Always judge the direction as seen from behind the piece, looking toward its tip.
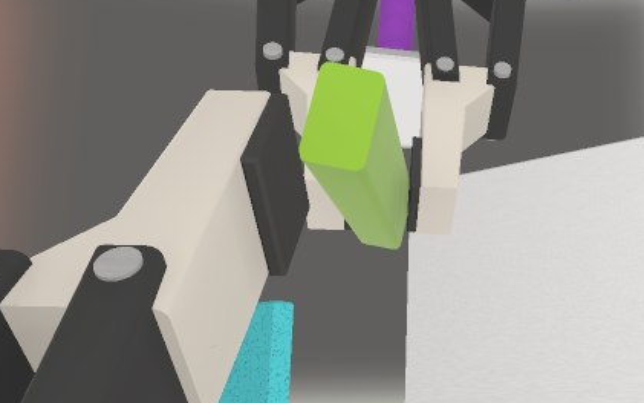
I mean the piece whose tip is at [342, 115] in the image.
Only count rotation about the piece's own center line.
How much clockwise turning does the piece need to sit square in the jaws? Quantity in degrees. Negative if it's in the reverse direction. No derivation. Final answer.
9

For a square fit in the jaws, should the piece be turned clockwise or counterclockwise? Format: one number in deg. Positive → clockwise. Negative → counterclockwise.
9
